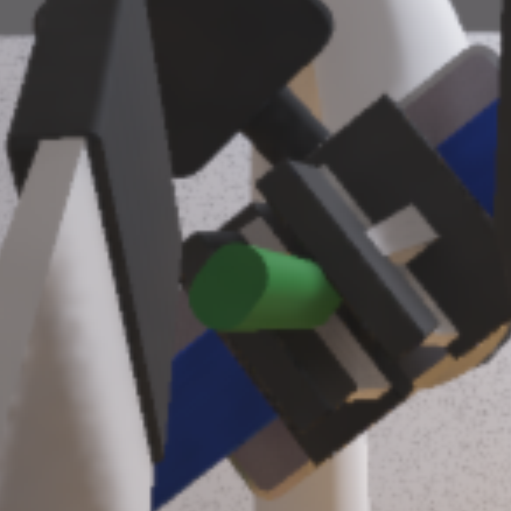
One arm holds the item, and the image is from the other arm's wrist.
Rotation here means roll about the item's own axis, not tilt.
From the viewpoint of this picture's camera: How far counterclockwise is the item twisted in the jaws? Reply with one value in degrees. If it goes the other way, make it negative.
15
